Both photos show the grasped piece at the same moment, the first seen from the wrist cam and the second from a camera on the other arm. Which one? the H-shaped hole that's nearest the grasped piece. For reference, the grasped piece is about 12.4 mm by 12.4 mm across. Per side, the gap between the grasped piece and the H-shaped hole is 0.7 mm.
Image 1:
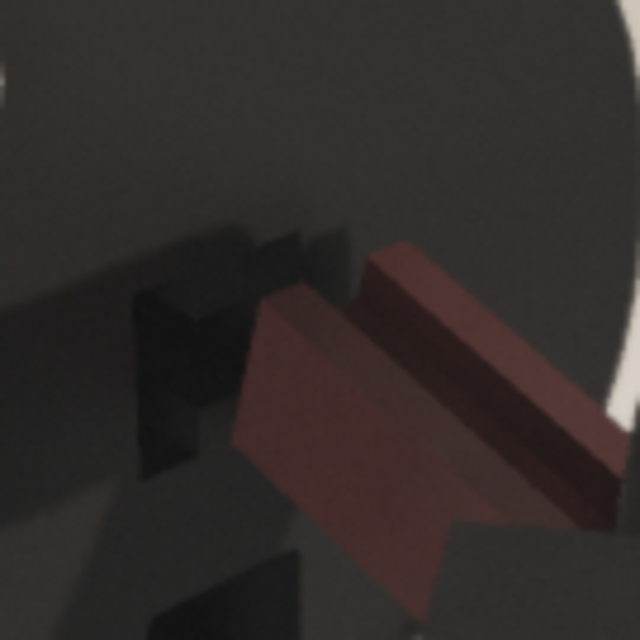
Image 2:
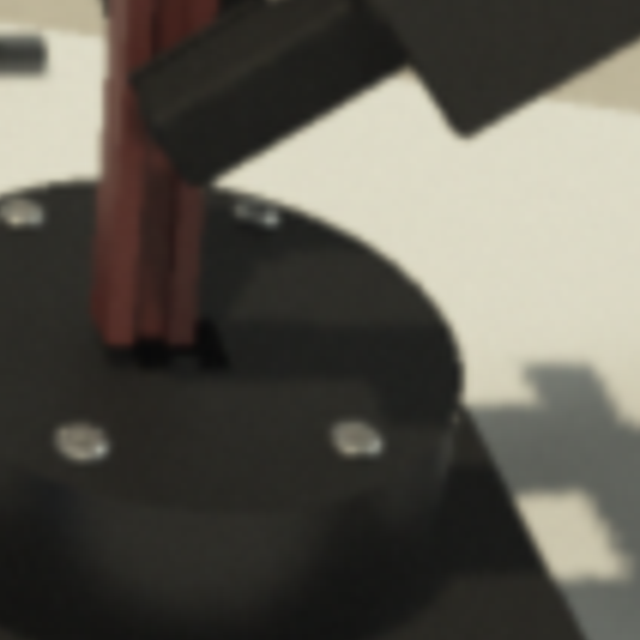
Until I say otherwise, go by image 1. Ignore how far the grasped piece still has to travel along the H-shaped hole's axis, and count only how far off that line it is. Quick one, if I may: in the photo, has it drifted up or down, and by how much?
Up, 3.9 mm
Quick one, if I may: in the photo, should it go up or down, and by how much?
Down, 3.9 mm
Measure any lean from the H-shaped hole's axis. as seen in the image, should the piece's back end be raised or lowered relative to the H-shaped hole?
it should be raised.
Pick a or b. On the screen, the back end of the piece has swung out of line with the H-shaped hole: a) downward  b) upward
a
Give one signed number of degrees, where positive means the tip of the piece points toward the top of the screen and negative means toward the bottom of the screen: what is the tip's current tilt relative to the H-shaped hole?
10.9
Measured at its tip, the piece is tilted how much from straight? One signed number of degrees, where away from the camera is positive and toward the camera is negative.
-9.9°
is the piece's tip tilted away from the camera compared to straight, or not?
no
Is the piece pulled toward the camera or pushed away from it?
pushed
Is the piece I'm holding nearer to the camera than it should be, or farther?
It's farther than it should be.
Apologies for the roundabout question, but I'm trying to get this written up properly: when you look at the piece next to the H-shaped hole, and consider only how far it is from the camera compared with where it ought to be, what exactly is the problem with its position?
It's too far from the camera
